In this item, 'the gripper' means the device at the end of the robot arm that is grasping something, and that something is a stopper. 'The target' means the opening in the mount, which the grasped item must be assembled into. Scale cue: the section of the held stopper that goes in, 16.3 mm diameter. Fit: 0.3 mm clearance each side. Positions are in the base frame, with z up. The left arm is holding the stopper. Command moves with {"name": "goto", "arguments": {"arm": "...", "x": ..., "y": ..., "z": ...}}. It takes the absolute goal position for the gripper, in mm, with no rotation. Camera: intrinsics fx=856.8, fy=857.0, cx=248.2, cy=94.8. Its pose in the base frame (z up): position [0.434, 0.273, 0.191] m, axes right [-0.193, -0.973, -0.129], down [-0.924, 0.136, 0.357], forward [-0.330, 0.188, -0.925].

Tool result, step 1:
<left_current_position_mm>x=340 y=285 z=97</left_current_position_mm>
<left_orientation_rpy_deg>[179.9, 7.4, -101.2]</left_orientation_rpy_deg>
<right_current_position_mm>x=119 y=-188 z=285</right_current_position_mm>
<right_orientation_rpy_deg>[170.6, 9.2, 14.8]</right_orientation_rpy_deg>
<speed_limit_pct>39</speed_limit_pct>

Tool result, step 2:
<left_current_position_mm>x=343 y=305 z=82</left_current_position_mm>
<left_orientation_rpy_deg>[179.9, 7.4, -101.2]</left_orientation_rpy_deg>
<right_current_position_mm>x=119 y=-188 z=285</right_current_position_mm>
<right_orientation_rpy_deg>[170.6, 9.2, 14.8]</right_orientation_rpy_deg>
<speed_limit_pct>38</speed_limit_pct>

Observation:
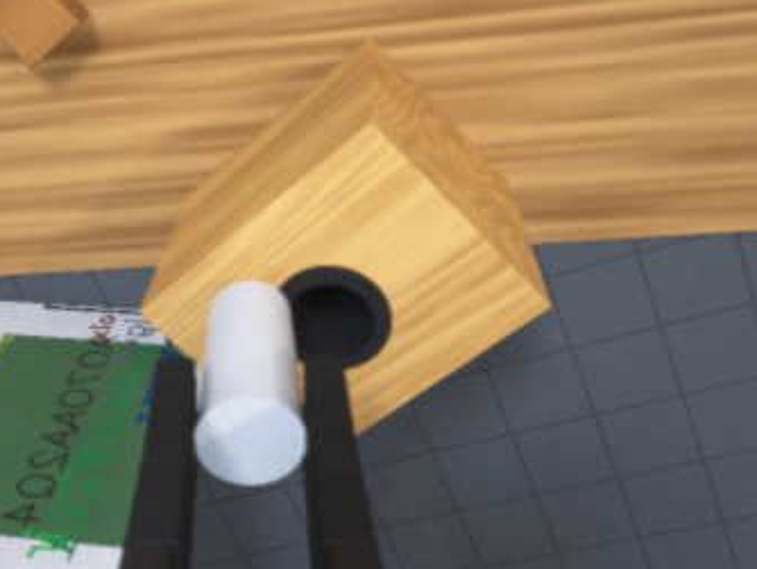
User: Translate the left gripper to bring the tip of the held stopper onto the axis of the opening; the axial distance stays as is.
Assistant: {"name": "goto", "arguments": {"arm": "left", "x": 338, "y": 291, "z": 82}}
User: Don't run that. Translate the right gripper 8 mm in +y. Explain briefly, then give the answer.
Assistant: Now at x=119 y=-188 z=285
Move by x=0 y=8 z=0
x: 119 + 0 = 119
y: -188 + 8 = -180
z: 285 + 0 = 285
Answer: {"name": "goto", "arguments": {"arm": "right", "x": 119, "y": -180, "z": 285}}
